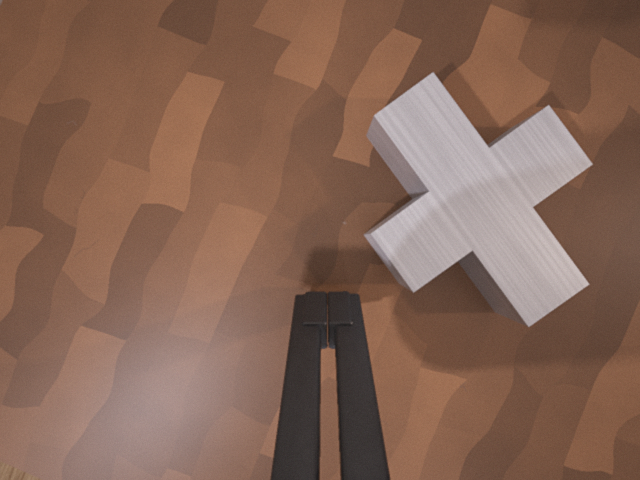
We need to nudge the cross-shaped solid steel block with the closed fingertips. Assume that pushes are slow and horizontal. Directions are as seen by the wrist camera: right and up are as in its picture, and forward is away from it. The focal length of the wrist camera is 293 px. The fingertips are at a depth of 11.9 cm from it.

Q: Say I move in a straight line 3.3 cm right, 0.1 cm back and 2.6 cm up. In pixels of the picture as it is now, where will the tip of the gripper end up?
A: [409, 239]

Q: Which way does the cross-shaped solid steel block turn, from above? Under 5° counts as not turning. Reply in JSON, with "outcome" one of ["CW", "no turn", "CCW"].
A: {"outcome": "no turn"}

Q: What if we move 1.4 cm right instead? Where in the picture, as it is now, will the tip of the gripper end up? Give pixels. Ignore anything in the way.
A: [362, 303]

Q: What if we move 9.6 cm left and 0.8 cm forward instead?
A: [106, 299]

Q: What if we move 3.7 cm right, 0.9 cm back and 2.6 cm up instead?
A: [426, 241]
